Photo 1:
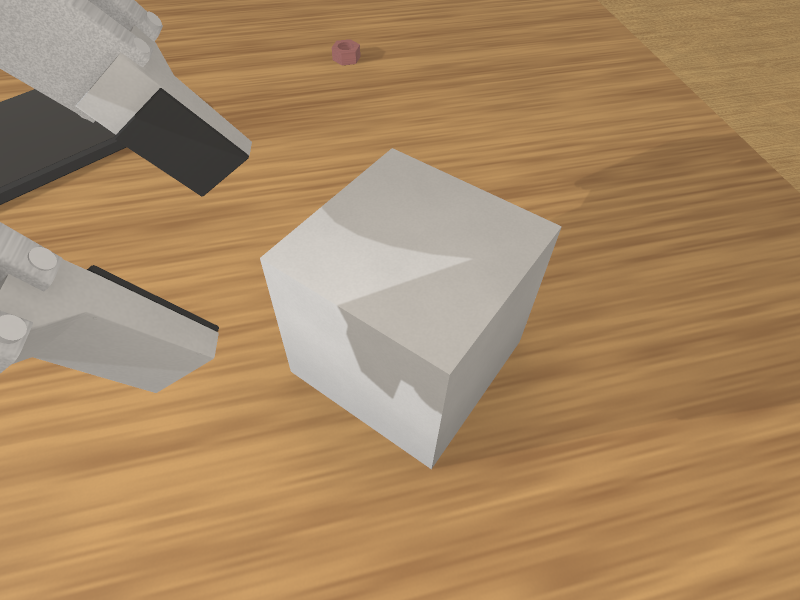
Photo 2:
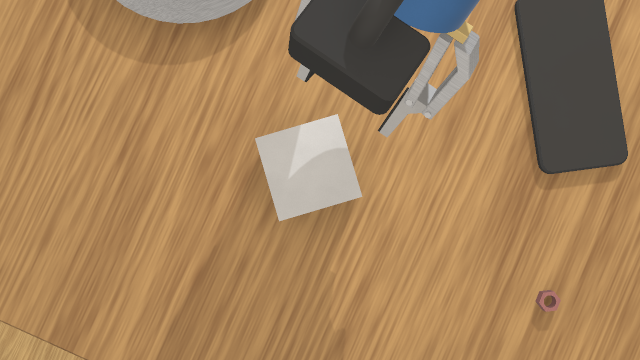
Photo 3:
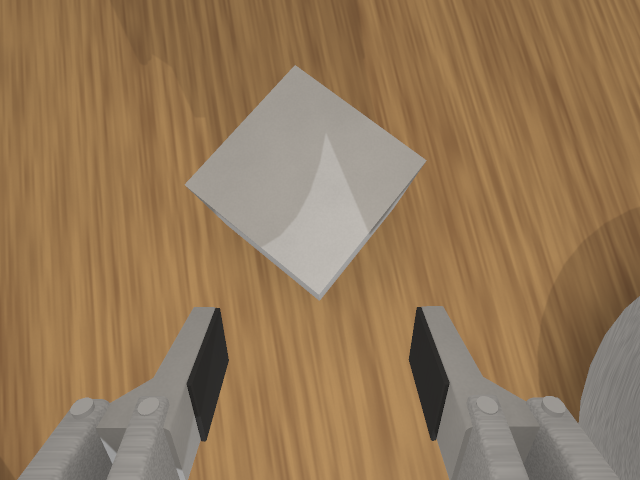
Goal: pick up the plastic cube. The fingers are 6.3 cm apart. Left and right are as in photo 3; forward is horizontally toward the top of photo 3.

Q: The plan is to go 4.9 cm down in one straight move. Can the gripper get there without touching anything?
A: Yes.
